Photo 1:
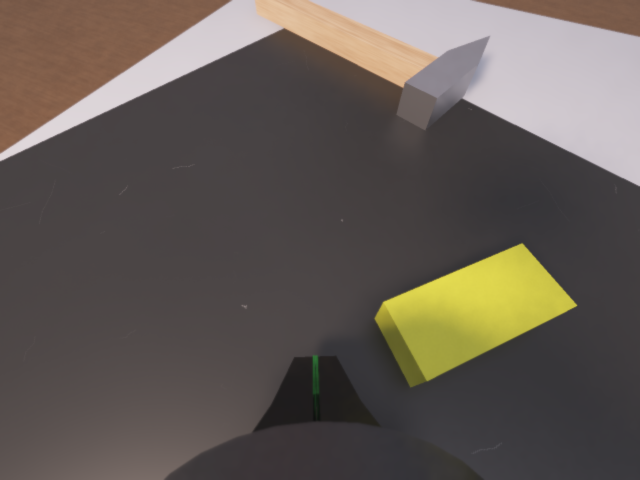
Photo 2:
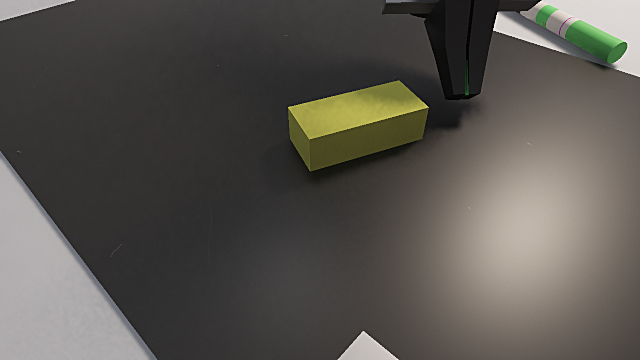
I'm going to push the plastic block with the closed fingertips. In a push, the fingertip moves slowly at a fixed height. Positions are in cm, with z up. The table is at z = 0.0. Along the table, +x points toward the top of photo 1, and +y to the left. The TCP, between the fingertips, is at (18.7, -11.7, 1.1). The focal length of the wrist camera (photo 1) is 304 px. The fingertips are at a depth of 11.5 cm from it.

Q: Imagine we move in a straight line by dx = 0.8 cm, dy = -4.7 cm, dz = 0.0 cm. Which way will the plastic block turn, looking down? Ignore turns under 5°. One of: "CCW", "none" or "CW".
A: CCW

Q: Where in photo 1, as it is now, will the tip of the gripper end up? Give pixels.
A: (433, 350)

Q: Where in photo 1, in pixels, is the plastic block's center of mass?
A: (468, 312)

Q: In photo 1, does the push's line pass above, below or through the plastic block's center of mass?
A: Below it
